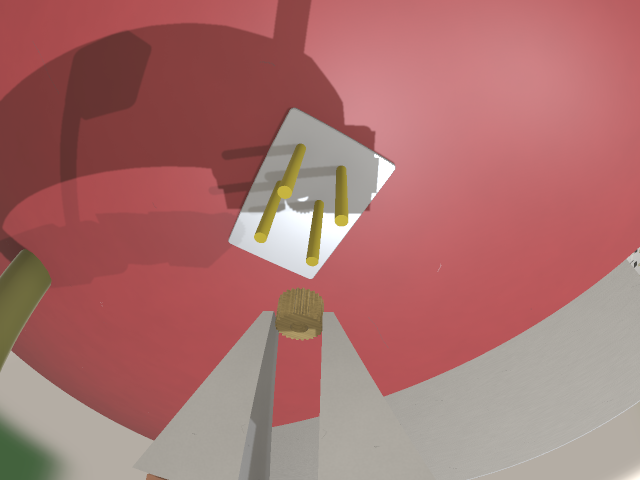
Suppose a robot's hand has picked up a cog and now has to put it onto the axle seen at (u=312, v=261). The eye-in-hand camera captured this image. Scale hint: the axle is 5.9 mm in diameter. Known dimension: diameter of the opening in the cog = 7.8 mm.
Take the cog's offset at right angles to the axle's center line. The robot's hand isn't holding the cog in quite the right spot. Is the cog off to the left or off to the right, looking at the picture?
It's off to the left.
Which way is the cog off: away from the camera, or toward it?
away
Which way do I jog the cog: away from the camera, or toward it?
toward
